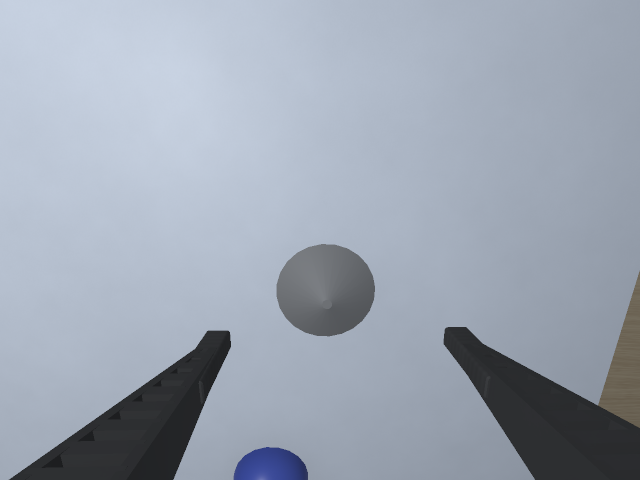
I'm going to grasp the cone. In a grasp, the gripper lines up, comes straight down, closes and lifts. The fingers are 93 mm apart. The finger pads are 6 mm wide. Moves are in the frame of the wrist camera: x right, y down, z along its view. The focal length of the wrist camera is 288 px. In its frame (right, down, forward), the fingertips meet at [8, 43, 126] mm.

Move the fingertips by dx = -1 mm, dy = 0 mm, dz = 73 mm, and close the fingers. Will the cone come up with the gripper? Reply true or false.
false

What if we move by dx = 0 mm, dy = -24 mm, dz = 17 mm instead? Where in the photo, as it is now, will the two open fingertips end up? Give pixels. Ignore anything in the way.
[241, 277] and [428, 275]

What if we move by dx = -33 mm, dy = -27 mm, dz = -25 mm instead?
[113, 285] and [381, 282]

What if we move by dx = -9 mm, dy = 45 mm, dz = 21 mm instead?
[225, 414] and [408, 410]

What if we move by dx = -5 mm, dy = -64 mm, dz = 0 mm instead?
[219, 191] and [432, 190]

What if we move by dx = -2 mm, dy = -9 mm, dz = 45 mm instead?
[251, 297] and [408, 295]

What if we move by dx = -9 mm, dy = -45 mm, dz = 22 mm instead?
[226, 235] and [407, 233]

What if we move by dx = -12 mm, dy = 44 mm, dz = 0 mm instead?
[202, 441] and [415, 436]

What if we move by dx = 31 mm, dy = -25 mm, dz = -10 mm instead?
[301, 283] and [531, 281]
